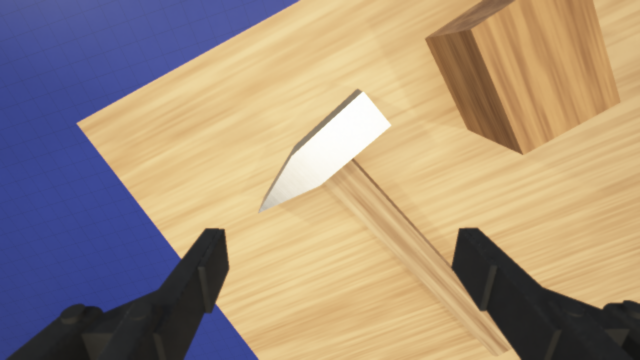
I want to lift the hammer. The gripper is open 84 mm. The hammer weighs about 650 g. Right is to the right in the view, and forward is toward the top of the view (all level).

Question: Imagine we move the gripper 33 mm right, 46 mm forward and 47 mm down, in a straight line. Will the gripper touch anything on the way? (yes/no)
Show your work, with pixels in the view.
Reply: Path of the gripper's tip: (341, 248) to (406, 104)
Height above the table: 133 mm to 86 mm
Nothing is in the way.
Answer: no
